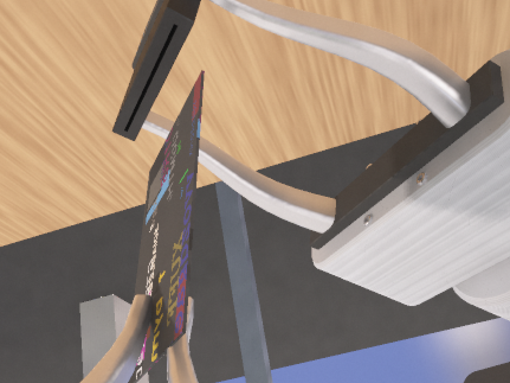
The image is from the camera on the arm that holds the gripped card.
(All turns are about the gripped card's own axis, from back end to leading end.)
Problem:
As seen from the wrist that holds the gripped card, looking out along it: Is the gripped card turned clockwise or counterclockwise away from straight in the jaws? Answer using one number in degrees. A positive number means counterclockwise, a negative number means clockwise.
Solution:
-24

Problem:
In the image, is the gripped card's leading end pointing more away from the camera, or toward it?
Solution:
away

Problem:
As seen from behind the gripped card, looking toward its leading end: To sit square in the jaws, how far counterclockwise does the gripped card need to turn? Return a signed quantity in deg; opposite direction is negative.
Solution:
+24
